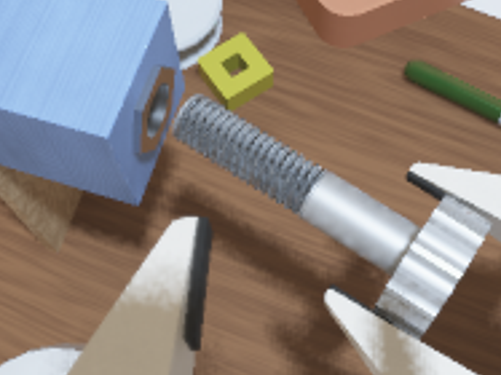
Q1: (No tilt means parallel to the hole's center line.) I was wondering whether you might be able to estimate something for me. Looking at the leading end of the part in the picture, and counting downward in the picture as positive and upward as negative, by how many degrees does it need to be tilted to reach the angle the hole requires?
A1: +15°

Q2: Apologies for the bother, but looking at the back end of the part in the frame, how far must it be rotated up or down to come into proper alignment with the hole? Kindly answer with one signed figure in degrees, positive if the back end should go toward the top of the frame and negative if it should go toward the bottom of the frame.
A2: +15°

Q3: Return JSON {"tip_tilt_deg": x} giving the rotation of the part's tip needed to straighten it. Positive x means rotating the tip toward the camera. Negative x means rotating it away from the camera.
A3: {"tip_tilt_deg": 8}

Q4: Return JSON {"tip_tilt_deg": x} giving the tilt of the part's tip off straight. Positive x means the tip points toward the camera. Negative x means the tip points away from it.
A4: {"tip_tilt_deg": -8}
